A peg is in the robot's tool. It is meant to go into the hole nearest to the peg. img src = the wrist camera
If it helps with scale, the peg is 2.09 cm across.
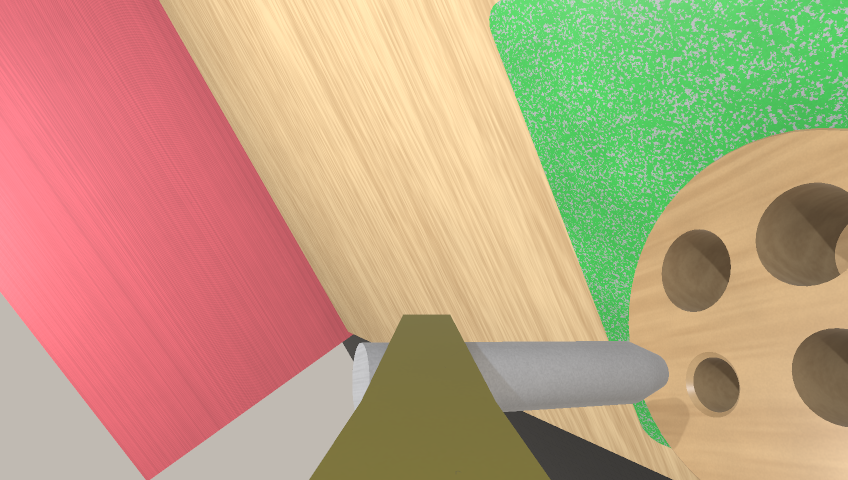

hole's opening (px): [711, 384]
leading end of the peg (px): [655, 370]
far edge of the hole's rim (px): [689, 381]
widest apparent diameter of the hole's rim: 56 px
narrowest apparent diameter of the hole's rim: 44 px
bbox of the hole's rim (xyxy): [689, 356, 735, 411]
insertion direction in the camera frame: [0.95, 0.15, 0.28]
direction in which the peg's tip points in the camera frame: [0.94, 0.07, 0.34]
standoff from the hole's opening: 40.1 mm
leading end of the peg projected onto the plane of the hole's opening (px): [741, 378]
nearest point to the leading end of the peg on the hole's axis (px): [628, 377]
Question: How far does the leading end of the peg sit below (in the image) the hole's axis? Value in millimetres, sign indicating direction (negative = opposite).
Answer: -3.0
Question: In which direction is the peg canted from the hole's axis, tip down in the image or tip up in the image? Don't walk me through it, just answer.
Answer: up
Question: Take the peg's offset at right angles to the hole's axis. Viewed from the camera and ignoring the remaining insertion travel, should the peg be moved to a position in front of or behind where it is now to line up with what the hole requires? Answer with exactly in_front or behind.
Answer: behind
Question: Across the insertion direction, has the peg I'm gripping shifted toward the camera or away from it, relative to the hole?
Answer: It has shifted toward the camera.
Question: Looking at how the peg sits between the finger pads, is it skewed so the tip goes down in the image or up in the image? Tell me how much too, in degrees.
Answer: down, 9 degrees
